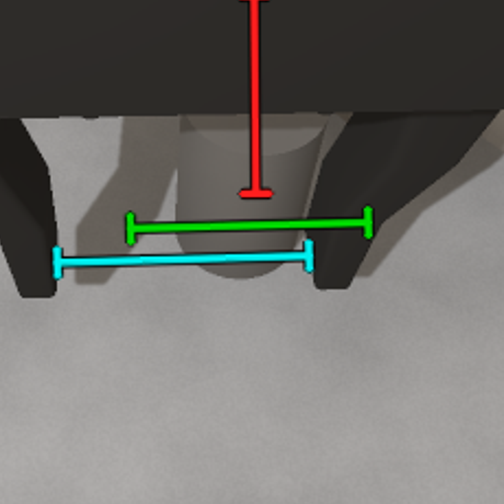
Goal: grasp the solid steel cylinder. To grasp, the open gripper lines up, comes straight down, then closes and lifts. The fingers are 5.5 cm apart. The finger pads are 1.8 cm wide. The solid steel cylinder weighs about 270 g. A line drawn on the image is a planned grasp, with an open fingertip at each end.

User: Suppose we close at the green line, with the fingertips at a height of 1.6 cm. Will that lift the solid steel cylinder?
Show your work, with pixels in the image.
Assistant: Open fingertips: [130, 228] and [368, 222]
Way in: clear.
The fingers overlap it by 3.1 cm from their tips.
Width at the pads: 2.9 cm
Once gripped, the pads press on it about 10° from head-on.
Weight: about 270 g
Center of mass: [245, 168], 1.0 cm horizontally from the middle of where it's gripped
The pads can hold that.
Answer: Yes
